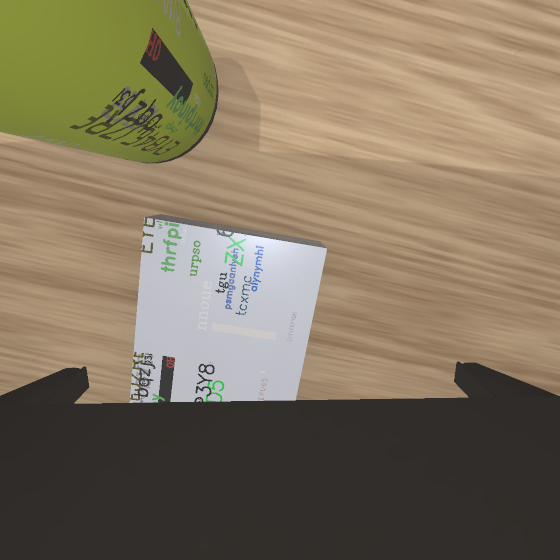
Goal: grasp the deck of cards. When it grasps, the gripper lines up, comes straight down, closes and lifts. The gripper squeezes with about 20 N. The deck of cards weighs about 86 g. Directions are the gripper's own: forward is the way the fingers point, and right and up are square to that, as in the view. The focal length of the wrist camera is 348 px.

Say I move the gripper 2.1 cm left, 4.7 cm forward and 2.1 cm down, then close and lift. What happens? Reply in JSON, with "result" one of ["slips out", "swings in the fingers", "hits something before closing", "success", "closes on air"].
{"result": "success"}

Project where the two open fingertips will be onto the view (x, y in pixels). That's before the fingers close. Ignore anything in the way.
(102, 365) and (342, 362)

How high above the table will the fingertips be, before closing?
1.0 cm

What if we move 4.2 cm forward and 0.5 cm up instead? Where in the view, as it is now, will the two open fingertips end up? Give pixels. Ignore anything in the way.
(142, 308) and (399, 306)

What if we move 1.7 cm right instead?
(153, 375) and (517, 370)

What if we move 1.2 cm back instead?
(61, 403) and (480, 396)

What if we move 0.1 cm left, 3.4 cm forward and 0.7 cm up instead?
(132, 310) and (407, 307)

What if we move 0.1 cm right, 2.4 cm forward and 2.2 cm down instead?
(135, 397) and (416, 393)

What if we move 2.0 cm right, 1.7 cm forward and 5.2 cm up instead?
(166, 177) and (516, 176)
